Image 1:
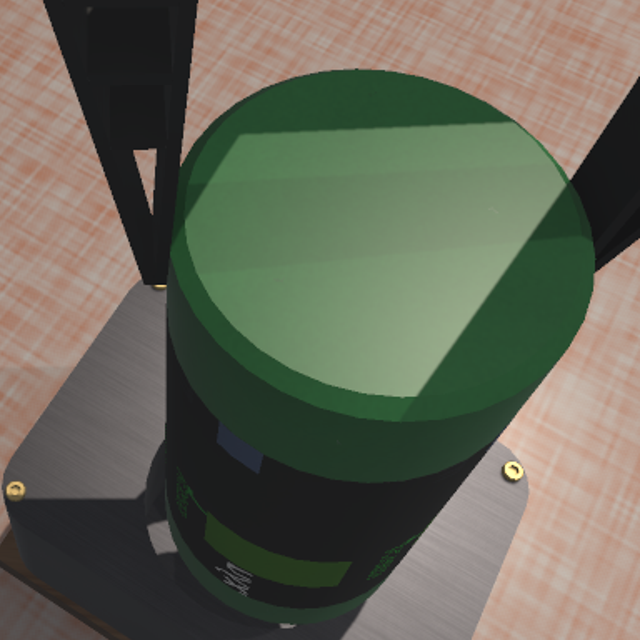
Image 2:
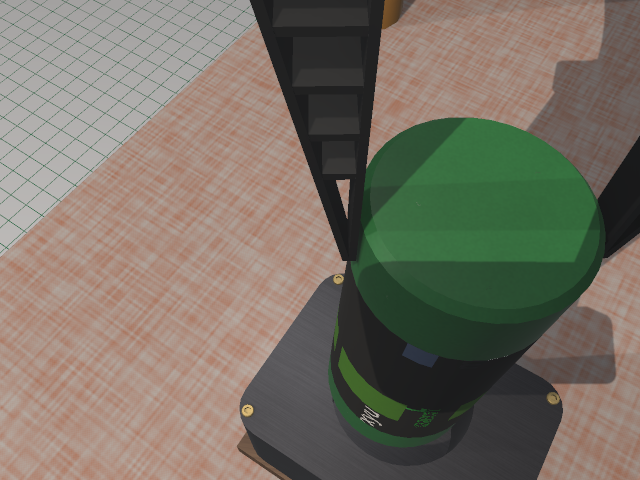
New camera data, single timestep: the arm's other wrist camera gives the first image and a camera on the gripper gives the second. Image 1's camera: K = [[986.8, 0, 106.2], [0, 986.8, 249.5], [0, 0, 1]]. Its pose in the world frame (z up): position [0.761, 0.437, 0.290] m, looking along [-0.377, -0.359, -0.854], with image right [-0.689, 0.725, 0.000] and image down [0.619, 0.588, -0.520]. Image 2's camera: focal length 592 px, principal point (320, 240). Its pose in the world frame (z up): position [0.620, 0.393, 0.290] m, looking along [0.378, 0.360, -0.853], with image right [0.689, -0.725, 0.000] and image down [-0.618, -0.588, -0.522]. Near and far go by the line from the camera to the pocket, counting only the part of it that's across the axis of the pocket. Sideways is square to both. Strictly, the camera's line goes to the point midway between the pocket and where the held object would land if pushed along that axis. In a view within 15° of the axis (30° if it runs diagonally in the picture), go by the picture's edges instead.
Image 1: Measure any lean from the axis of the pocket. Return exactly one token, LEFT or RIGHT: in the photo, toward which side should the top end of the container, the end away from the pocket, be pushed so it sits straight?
RIGHT
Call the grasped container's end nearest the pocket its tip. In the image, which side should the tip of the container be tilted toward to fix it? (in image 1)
Left
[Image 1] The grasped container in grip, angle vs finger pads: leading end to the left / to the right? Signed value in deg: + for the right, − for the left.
3
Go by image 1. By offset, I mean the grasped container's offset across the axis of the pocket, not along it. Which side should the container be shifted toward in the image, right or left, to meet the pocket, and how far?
Left, 3.8 mm
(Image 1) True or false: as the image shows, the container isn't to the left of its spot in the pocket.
True
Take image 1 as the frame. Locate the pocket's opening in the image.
(262, 504)
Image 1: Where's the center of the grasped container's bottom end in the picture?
(283, 502)
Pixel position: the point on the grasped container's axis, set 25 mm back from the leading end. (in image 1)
(296, 462)
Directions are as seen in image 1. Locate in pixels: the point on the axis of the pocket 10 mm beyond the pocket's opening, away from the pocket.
(269, 490)
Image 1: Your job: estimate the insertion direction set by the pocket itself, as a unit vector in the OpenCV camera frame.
[0.00, 0.52, 0.85]
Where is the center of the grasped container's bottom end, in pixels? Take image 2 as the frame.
(397, 376)
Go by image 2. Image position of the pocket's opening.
(402, 391)
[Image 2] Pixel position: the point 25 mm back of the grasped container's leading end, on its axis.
(409, 351)
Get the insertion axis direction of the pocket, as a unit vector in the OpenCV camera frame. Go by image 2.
[0.00, 0.52, 0.85]
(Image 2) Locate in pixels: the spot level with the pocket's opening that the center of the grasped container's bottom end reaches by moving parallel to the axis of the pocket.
(394, 384)
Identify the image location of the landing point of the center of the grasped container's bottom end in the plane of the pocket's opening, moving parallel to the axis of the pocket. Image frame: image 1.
(276, 515)
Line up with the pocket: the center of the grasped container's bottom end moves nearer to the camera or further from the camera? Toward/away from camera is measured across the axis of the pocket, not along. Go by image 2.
Nearer
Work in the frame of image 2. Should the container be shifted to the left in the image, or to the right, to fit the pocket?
It should be shifted to the right.
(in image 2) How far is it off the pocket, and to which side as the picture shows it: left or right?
3.7 mm to the left
